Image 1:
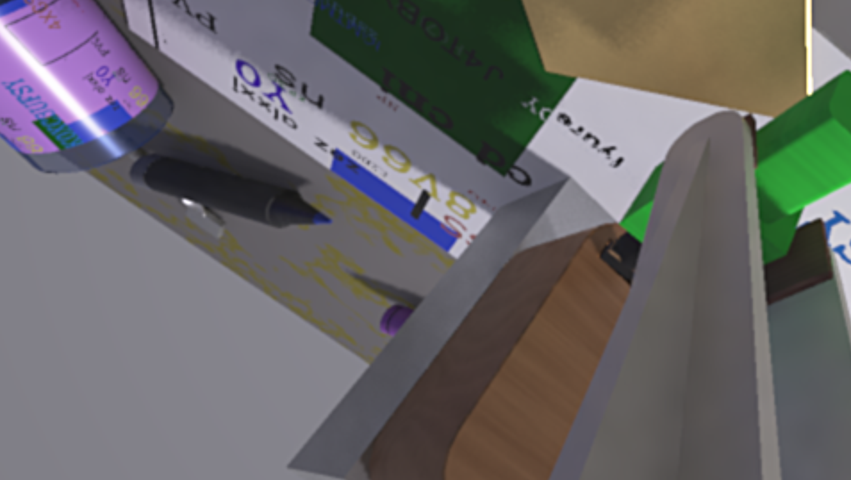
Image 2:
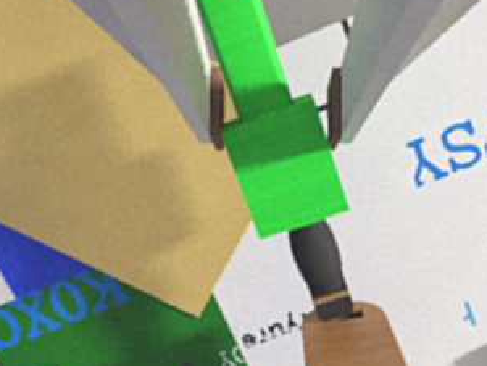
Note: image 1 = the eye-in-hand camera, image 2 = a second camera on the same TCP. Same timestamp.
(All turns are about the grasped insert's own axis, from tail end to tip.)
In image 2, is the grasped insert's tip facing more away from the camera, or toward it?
Away
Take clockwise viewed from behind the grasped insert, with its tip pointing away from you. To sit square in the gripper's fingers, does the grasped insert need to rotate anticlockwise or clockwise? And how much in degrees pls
0°
